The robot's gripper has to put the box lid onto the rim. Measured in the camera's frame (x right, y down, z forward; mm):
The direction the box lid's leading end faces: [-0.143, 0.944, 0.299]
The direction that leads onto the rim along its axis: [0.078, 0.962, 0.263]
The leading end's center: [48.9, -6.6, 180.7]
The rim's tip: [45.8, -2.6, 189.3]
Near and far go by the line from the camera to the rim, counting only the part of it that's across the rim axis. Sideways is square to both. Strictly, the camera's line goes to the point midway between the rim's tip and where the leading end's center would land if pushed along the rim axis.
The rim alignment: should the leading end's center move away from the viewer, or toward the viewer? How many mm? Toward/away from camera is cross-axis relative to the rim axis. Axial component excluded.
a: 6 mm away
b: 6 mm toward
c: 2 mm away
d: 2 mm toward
a
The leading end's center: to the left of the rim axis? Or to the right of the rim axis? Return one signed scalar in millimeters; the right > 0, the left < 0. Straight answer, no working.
+5
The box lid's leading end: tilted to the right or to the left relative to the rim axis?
Left
